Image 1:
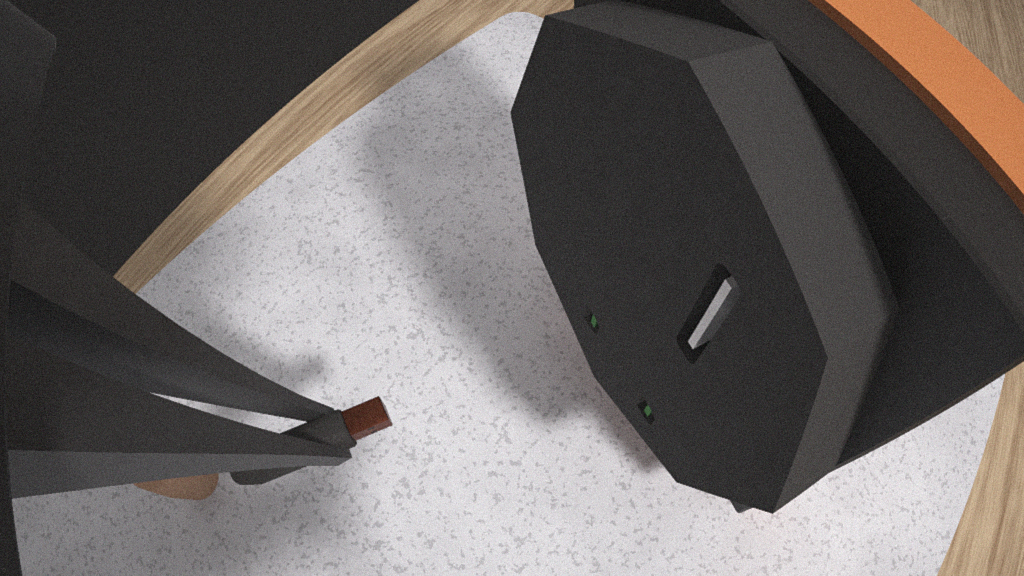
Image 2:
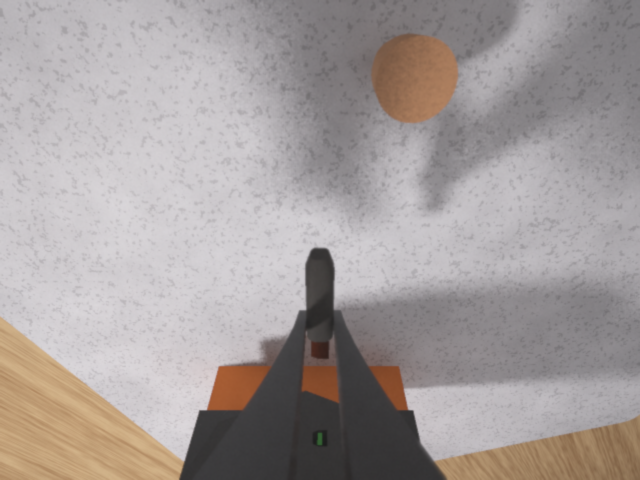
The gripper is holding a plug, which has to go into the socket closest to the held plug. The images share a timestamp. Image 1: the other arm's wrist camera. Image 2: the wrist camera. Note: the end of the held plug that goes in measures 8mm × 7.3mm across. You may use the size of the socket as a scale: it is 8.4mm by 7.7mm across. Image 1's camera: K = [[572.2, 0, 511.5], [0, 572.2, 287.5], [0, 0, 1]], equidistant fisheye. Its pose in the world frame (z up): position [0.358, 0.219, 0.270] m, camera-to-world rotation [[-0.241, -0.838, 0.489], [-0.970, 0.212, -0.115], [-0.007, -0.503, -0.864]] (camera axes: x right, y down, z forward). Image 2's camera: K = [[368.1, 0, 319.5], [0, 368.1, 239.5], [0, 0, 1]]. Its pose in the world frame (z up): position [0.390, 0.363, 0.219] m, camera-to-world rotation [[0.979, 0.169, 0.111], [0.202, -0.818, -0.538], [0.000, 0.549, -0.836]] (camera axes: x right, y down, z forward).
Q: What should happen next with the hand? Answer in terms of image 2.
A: It's lined up and straight, so guide it straight in.
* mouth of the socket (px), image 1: (591, 321)
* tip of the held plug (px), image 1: (386, 411)
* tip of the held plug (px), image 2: (320, 351)
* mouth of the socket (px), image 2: (319, 438)
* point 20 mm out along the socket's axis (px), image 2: (319, 415)
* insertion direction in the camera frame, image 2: [0.00, 0.84, 0.55]
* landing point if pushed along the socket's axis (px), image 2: (320, 437)
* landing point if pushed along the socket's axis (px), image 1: (591, 321)
